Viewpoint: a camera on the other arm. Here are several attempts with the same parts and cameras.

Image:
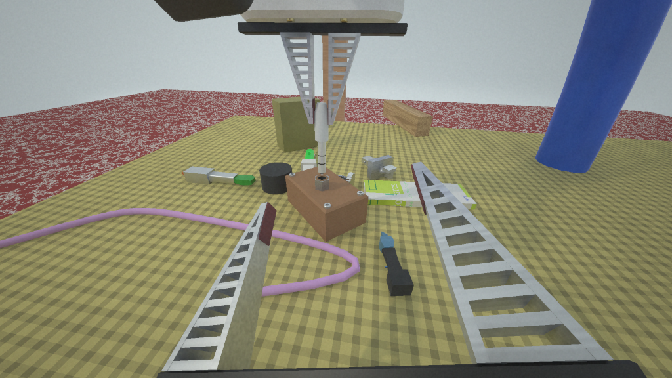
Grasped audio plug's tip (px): x=321, y=173
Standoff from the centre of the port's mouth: 4.9 mm

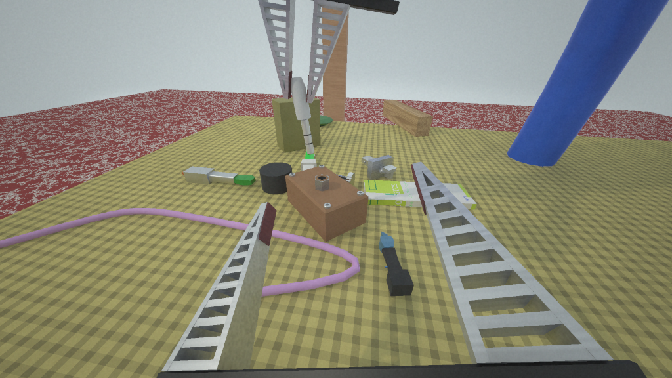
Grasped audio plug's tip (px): x=310, y=153
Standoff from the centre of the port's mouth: 23.6 mm

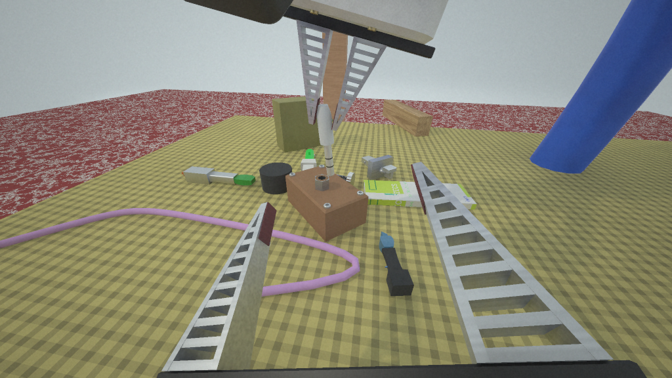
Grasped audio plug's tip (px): x=330, y=175
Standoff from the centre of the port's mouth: 5.9 mm

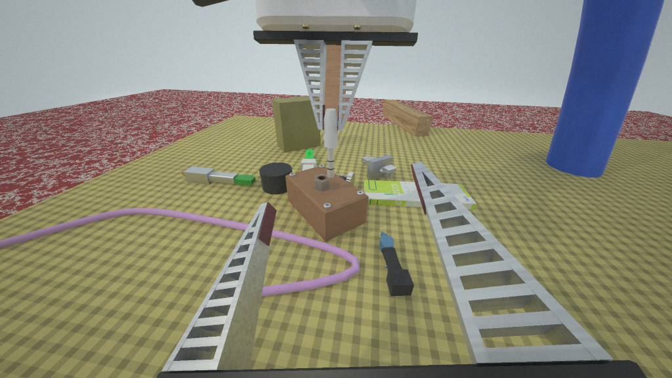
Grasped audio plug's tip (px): x=330, y=177
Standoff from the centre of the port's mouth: 1.3 mm

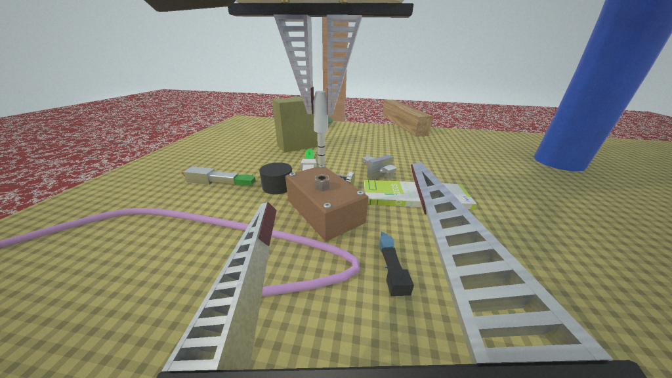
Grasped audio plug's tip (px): x=321, y=164
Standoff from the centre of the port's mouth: 13.8 mm

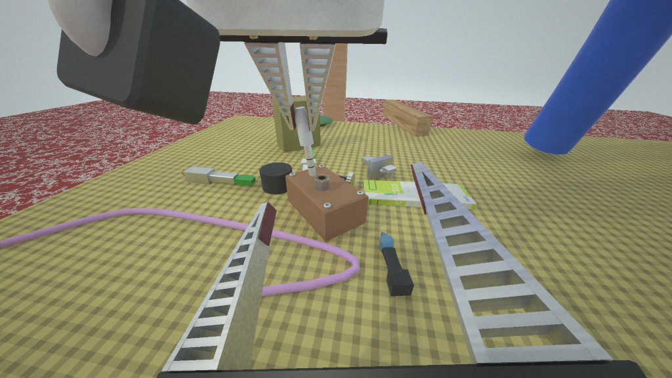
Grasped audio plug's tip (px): x=313, y=175
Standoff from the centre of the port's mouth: 2.2 mm

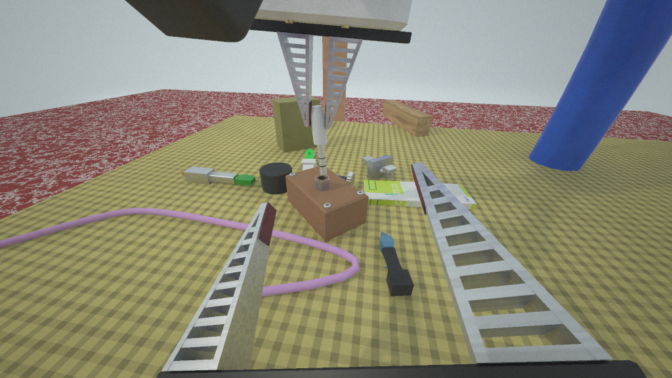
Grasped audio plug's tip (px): x=323, y=174
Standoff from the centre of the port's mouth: 3.4 mm

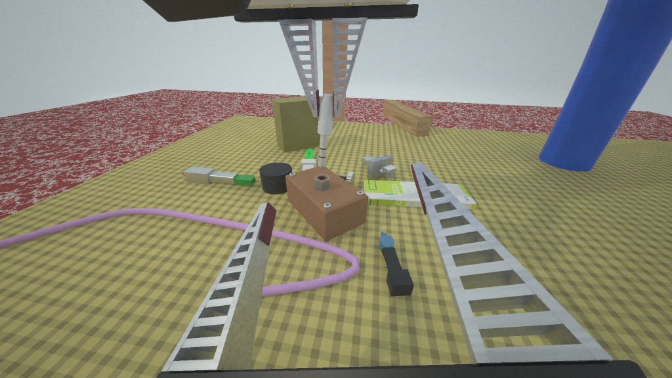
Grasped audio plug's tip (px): x=321, y=165
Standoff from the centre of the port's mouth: 12.2 mm
